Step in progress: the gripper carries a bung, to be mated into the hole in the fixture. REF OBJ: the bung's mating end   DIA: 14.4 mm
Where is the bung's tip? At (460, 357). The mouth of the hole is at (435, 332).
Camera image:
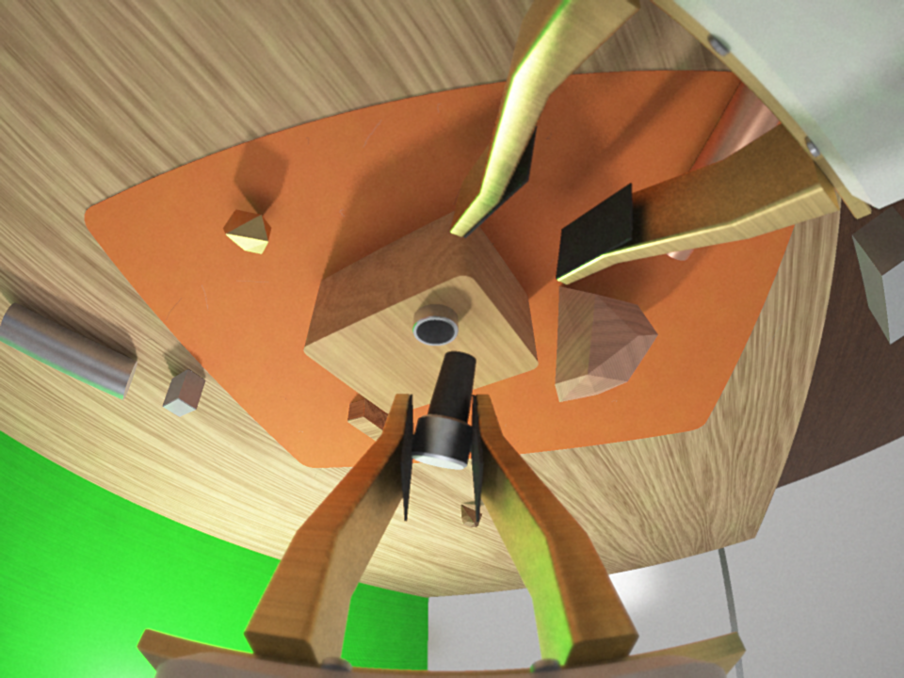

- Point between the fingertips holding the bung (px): (442, 421)
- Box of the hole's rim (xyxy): [416, 319, 454, 344]
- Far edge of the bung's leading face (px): (461, 363)
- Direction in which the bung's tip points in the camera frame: [0.21, -0.90, 0.38]
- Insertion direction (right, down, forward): [0.00, -0.78, 0.62]
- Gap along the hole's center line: 10.9 mm
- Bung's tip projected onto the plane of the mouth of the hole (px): (460, 334)
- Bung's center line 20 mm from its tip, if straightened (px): (461, 404)
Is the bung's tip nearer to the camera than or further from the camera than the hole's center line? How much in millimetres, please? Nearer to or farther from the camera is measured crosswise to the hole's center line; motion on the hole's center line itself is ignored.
1.5 mm further
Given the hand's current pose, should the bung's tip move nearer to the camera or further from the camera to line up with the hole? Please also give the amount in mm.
1.5 mm nearer
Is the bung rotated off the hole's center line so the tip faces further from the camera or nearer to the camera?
Nearer
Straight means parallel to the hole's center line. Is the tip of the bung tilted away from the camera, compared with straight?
No
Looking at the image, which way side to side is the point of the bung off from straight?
Right
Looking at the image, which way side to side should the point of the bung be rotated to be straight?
Left
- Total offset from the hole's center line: 9.5 mm
